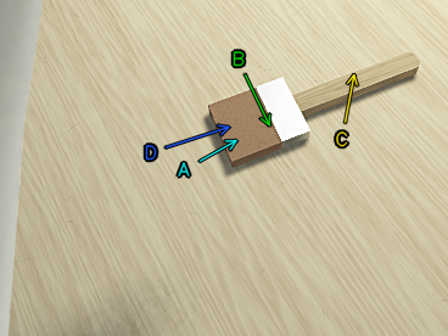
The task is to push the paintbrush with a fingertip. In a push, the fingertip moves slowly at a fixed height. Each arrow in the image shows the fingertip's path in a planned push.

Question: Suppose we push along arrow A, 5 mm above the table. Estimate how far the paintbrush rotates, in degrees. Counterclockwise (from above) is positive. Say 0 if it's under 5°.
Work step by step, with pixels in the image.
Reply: The push goes from (199, 161) to (236, 140).
In the image, it goes mostly right.
The center of mass is at (296, 106).
The push's line passes through the center of mass.
Pushing right, through the center of mass, slides it with almost no turn.
Answer: 0
